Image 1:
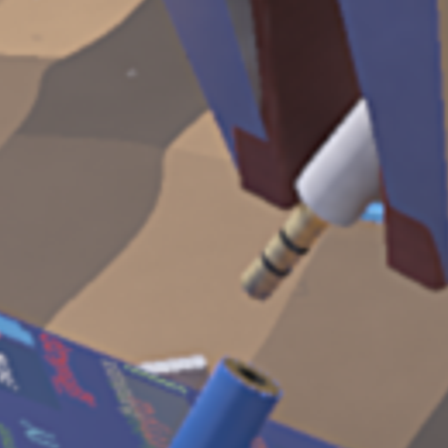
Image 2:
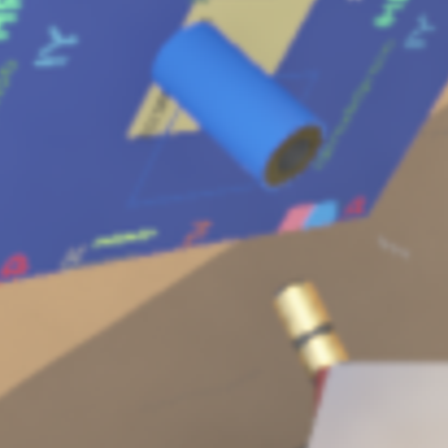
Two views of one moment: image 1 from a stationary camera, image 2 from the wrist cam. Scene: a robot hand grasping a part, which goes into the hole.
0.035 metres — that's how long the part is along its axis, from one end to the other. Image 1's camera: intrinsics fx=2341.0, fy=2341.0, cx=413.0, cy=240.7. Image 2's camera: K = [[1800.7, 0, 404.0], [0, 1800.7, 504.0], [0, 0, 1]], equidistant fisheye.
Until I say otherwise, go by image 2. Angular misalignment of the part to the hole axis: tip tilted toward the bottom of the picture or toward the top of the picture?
Up

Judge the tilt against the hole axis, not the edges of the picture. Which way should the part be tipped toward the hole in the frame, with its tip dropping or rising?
dropping

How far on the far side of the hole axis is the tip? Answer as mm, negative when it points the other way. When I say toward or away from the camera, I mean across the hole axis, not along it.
-3.9

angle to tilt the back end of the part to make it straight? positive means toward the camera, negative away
+10°

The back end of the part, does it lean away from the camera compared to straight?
Yes

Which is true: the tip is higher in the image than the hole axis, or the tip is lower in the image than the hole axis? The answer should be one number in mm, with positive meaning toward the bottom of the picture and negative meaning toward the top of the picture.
+8.3

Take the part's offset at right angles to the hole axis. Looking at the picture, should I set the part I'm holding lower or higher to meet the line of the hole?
higher
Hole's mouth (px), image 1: [251, 377]
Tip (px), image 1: [252, 290]
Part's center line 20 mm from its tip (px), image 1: [362, 158]
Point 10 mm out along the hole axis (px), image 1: [298, 297]
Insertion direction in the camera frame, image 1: [-0.50, 0.84, 0.20]
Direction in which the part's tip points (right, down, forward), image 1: [-0.56, 0.65, 0.51]
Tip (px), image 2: [289, 287]
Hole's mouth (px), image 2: [293, 155]
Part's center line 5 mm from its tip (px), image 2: [315, 341]
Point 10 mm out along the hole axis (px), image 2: [370, 227]
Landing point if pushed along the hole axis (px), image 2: [211, 210]
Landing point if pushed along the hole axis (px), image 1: [203, 375]
